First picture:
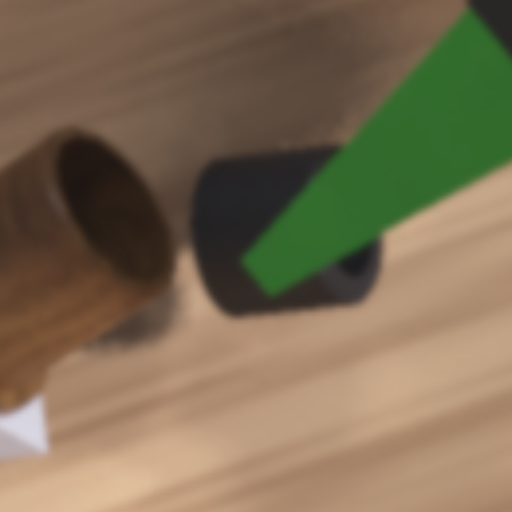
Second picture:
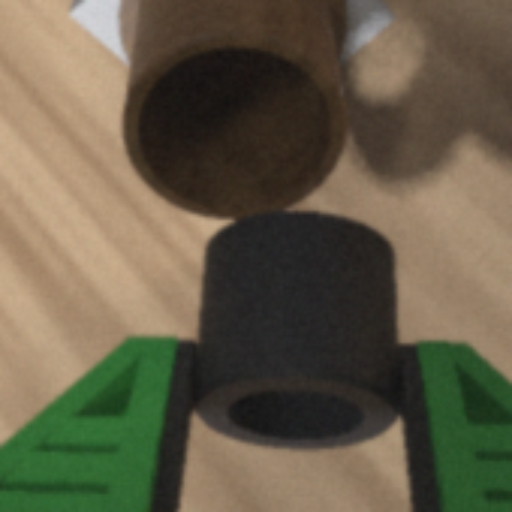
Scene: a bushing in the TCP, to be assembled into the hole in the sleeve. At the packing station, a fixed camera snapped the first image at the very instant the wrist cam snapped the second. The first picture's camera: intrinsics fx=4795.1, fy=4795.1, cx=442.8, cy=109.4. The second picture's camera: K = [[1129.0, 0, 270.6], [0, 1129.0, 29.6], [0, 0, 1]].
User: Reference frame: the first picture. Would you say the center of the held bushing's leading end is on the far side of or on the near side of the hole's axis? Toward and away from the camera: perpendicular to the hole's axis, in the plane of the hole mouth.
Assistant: Far side
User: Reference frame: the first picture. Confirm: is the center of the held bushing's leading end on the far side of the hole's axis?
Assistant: Yes
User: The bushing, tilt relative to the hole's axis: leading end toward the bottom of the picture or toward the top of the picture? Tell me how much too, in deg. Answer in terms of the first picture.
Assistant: Up, 23°
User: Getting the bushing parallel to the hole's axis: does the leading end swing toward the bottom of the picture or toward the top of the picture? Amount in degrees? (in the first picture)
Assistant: Down, 23°
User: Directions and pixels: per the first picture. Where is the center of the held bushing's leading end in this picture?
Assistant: (229,237)
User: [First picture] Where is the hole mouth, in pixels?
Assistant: (113,209)
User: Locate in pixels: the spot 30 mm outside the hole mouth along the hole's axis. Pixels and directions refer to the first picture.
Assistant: (332,63)
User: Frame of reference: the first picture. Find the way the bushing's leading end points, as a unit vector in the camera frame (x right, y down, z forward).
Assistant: [-0.90, 0.12, 0.42]
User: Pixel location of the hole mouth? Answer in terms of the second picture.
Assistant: (235,132)
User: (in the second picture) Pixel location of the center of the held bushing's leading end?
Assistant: (299,258)
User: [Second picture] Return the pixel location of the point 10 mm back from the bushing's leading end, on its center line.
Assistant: (297,367)
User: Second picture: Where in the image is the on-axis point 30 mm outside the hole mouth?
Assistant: (239,380)
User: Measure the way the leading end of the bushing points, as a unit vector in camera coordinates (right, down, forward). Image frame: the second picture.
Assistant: [0.04, -0.78, 0.63]
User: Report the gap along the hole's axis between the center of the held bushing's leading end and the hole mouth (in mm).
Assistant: 6.3 mm
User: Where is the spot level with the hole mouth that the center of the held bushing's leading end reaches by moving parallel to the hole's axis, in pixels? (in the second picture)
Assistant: (295,214)
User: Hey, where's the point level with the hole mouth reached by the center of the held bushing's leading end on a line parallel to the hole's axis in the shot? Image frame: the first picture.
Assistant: (184,267)
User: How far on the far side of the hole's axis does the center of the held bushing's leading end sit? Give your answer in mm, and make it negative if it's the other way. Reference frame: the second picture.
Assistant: 9.6
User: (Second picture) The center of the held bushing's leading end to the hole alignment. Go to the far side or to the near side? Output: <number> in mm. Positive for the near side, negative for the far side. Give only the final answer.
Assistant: 9.6
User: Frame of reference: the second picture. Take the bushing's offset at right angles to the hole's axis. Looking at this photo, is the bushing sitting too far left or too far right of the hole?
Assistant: It's sitting too far right.
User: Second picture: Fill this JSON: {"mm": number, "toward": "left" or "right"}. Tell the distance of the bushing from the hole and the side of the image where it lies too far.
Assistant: {"mm": 5.1, "toward": "right"}
